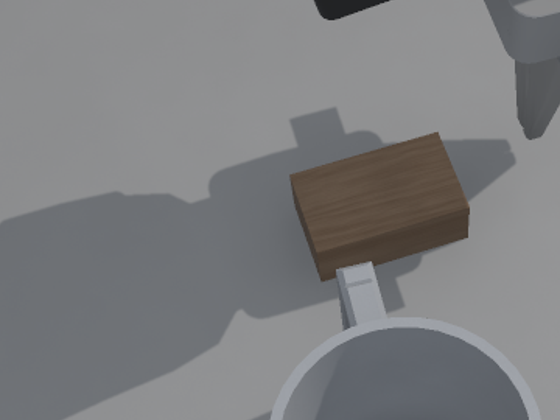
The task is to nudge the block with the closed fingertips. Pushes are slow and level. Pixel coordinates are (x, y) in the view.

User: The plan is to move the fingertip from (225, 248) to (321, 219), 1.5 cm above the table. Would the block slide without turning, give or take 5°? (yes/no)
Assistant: yes
